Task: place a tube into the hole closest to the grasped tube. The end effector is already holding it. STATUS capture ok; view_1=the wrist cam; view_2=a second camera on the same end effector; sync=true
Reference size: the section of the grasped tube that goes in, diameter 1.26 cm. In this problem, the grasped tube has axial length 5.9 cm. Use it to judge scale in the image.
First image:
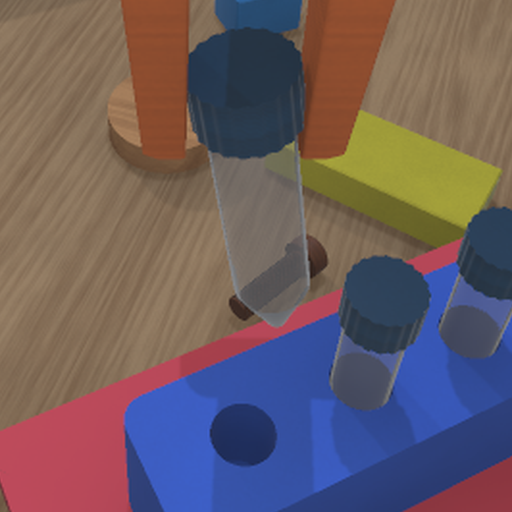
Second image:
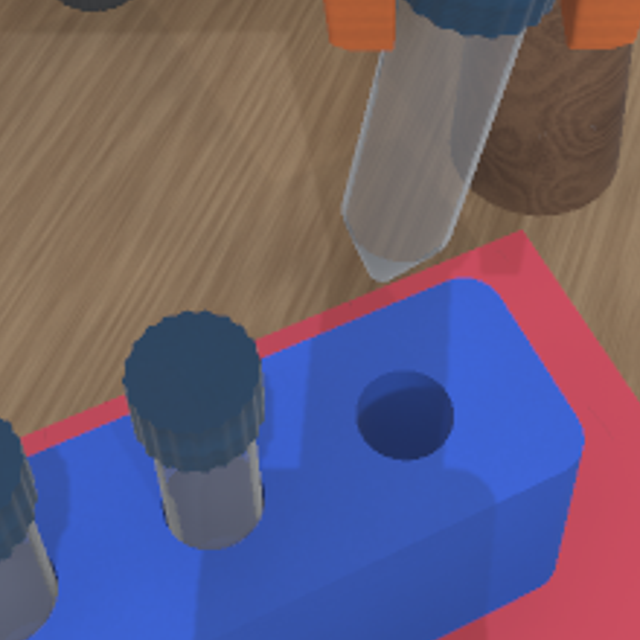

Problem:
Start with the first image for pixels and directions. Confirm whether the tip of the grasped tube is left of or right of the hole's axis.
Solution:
Right
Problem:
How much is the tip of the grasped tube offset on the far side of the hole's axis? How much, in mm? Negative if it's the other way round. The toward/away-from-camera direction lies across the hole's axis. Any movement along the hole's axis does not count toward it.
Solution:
2.8
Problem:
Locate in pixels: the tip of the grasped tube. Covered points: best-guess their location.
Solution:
(276, 319)
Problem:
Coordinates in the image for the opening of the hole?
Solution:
(243, 434)
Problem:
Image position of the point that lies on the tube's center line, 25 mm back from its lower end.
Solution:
(264, 228)
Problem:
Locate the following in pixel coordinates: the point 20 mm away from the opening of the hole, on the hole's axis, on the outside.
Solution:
(249, 383)
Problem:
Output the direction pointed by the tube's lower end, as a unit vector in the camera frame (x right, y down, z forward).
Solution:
[0.16, 0.70, 0.70]
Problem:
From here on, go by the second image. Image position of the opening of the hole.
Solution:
(404, 414)
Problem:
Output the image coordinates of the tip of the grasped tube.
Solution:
(381, 270)
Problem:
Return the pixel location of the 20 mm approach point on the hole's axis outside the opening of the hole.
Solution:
(408, 336)
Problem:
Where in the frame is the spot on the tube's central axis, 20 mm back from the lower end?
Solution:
(412, 166)
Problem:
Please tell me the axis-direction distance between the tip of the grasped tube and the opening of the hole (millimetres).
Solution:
38.0
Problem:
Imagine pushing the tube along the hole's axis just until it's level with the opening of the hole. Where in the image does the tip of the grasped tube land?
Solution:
(378, 429)
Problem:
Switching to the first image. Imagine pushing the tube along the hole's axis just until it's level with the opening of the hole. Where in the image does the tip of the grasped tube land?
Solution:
(260, 424)
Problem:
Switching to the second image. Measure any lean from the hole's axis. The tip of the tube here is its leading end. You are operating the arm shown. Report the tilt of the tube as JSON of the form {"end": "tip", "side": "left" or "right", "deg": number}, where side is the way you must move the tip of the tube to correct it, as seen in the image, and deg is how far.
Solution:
{"end": "tip", "side": "right", "deg": 9}
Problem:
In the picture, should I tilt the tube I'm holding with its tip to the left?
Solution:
No
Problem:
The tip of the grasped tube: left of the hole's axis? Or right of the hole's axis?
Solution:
Left
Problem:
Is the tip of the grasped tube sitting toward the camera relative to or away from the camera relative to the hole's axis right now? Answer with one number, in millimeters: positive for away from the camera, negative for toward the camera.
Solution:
-2.3
